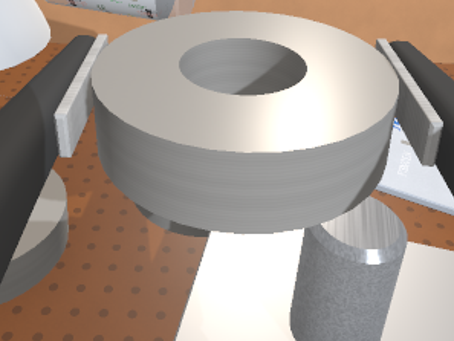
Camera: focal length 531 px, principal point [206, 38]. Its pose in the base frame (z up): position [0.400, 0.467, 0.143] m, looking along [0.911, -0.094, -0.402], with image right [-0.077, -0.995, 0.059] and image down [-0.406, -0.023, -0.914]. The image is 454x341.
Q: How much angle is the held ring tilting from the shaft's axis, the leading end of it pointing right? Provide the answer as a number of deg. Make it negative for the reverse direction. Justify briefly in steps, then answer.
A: Leading end at [240, 131]
10 mm back along its center line: [241, 88]
If it were straight, that would be at [244, 89]
The difference has a component of 2.6 px left
At about 5.05 px/mm, that's 2.6 / 5.05 = 0.5 mm
Its tail end leans asin(0.5 / 10) = 3° that way, so its leading end points right
Final answer: 3
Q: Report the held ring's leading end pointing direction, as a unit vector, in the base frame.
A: [-0.01, -0.05, -1.00]
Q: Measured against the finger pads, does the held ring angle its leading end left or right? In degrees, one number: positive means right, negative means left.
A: 0
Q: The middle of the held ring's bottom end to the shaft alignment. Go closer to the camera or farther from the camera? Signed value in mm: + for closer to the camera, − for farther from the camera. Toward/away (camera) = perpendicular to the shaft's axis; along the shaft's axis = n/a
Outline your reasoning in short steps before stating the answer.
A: Leading end at [240, 131], shaft at [357, 218]
Gap along the axis ≈ 24.3 mm
Pushed straight on, it lands at [230, 223]
Its miss has a component of 33.9 px closer to the camera
Scale that way ≈ 3.04 px/mm
Offset = 33.9 / 3.04 = 11.2 mm
Final answer: -11.2
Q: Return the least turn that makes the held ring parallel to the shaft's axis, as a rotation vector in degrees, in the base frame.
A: [3, 0, 0]
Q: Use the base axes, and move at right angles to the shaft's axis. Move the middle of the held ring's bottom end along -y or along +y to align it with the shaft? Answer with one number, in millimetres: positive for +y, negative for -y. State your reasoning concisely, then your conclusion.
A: Move right ≈ 27.6 mm, along [-0.33, -0.94, 0.00]
Move farther from the camera ≈ 11.1 mm, along [0.94, -0.33, 0.00]
y: 27.6 × -0.94 + 11.1 × -0.33 = -29.6 mm
Final answer: -29.6
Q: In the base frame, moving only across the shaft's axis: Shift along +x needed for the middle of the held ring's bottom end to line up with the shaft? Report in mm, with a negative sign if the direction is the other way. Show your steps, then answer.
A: Move right ≈ 27.6 mm, along [-0.33, -0.94, 0.00]
Move farther from the camera ≈ 11.1 mm, along [0.94, -0.33, 0.00]
x: 27.6 × -0.33 + 11.1 × 0.94 = 1.3 mm
Final answer: 1.3
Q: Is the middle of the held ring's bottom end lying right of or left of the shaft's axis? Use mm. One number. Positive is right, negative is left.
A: -27.6
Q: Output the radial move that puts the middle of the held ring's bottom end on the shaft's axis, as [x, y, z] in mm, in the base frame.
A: [1.3, -29.7, 0.0]
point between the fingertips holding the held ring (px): [240, 53]
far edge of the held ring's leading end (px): [263, 70]
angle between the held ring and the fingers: 90°
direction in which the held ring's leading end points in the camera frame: [-0.01, 0.92, 0.40]
